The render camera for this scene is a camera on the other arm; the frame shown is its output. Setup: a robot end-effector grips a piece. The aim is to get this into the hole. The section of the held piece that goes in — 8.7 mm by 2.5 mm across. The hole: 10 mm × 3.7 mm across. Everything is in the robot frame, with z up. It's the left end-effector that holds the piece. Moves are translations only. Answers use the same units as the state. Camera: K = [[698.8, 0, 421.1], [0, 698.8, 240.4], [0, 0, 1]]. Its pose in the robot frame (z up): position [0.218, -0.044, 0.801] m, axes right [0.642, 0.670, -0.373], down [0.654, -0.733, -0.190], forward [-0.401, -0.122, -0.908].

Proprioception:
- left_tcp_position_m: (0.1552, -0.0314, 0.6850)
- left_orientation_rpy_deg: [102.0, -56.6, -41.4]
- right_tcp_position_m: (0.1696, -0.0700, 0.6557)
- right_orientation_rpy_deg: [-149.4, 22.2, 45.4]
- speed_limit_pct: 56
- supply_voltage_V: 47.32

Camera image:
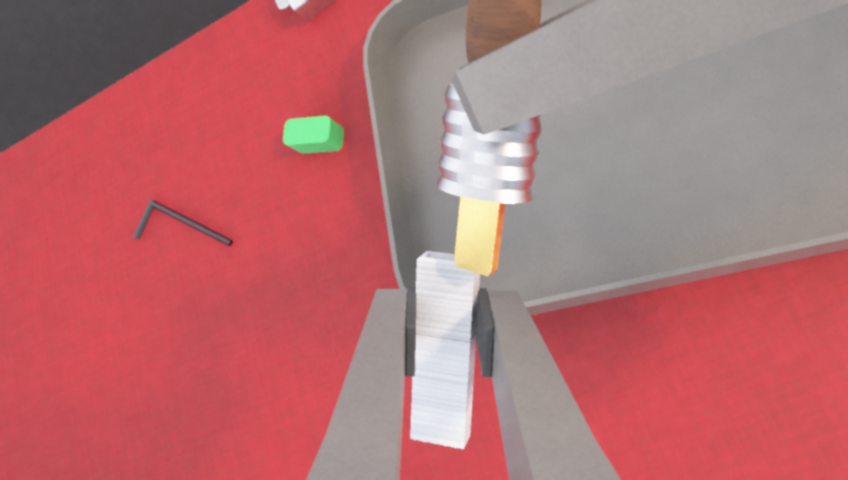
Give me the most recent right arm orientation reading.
[-149.4, 22.2, 45.4]

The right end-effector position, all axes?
(0.1696, -0.0700, 0.6557)

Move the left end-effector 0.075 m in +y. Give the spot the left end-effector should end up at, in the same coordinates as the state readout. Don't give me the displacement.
(0.1552, 0.0436, 0.6850)
